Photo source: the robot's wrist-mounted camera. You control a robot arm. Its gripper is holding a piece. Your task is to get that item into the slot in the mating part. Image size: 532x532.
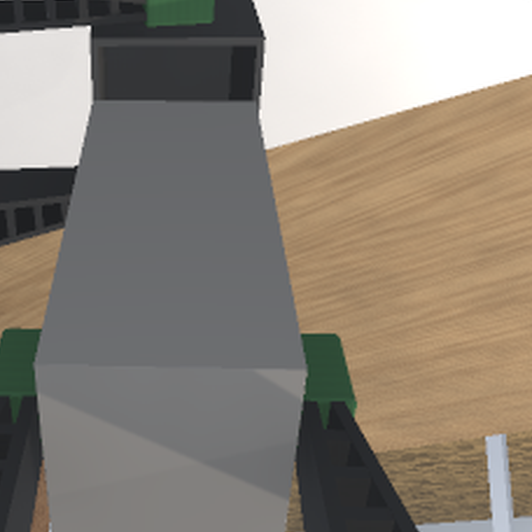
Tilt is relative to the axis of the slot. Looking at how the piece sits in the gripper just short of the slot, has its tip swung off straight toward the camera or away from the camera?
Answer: Its tip has swung 3° away from the camera.
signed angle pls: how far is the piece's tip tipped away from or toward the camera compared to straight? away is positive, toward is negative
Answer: +3°
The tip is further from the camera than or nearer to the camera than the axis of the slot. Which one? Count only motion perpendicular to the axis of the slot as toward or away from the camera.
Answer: Further
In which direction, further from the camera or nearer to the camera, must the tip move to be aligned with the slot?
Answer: Nearer
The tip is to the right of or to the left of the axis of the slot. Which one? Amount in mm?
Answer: Left, 2 mm
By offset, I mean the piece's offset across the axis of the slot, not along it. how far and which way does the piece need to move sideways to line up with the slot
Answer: 2 mm right
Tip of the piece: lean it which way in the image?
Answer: Left
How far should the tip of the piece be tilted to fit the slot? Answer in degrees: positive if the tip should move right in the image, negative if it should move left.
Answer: -2°
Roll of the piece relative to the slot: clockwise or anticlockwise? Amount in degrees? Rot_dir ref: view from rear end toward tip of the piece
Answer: 0°
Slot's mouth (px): (176, 119)
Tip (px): (173, 175)
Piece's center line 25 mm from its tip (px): (172, 235)
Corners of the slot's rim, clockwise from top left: (97, 46), (257, 45), (246, 184), (103, 186)
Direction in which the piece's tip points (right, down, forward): [0.03, -0.58, 0.81]
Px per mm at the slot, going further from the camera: 4.0
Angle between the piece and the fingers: 0°
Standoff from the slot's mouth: 22 mm
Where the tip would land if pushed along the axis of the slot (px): (169, 127)
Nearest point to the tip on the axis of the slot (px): (180, 166)
